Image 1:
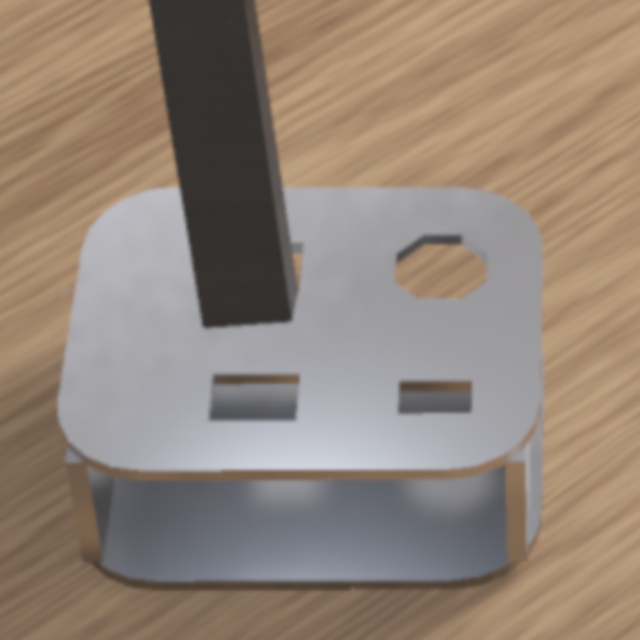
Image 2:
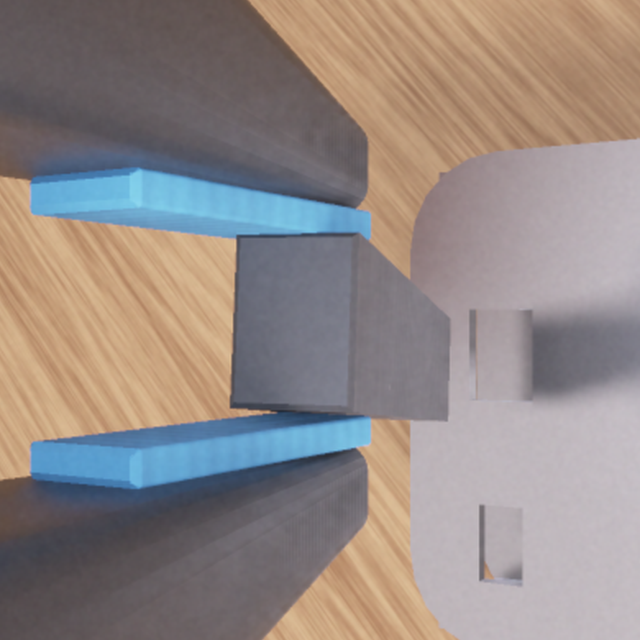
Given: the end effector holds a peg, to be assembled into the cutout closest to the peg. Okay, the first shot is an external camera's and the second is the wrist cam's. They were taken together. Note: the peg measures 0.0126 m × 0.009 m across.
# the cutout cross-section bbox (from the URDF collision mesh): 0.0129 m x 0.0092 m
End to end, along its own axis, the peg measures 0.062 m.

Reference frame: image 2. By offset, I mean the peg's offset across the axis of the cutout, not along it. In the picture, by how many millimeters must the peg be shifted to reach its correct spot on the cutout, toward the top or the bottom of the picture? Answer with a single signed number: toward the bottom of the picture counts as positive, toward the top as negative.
-1.1 mm

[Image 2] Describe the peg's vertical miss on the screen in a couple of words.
Too far down

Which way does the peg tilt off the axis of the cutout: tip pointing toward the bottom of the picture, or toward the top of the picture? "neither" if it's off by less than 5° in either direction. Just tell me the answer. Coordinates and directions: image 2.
neither

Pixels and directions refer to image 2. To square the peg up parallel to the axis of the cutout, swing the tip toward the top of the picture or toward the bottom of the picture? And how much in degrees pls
4° up

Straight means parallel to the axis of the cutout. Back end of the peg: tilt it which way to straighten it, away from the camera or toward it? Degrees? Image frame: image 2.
Away from the camera, 18°

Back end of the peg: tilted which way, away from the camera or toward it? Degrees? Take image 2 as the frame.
Toward the camera, 18°

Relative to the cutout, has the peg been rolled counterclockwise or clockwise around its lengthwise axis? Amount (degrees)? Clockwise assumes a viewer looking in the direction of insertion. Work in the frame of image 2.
0°

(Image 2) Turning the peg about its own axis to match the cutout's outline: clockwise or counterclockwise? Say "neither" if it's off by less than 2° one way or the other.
neither

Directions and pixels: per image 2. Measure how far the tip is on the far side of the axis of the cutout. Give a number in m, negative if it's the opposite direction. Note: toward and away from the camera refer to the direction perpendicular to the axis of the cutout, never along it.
0.0032

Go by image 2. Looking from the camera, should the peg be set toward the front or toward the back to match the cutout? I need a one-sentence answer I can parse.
It should be set toward the front.

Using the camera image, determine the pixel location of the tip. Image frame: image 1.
(251, 311)

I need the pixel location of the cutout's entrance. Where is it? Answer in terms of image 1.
(254, 397)

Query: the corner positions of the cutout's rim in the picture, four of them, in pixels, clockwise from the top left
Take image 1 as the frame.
(212, 374), (300, 374), (296, 421), (207, 421)

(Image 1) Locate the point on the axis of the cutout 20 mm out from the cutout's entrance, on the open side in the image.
(244, 303)

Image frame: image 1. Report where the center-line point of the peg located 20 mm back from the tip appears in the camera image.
(231, 185)

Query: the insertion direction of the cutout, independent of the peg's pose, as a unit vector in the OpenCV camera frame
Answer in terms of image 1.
[-0.03, 0.72, 0.70]

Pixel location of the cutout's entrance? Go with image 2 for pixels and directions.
(500, 355)

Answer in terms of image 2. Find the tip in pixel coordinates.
(413, 369)

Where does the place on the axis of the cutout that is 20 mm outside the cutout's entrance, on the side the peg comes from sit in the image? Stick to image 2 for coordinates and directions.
(441, 358)

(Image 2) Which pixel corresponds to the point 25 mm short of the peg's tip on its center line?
(380, 355)

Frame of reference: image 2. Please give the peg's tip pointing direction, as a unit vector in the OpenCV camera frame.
[0.24, 0.09, 0.97]

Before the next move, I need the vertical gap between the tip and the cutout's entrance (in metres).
0.0216

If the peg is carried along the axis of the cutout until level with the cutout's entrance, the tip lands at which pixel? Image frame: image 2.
(479, 364)

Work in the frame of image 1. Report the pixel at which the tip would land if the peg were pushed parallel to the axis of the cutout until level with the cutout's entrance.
(261, 413)

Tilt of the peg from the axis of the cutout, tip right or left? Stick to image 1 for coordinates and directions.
Right

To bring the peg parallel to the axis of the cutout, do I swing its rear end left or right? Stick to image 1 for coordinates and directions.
Right

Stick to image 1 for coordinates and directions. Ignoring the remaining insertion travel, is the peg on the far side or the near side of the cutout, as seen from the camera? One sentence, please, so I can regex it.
It is on the near side.

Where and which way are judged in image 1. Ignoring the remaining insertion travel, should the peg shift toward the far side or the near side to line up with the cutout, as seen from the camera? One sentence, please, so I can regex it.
It should shift toward the far side.
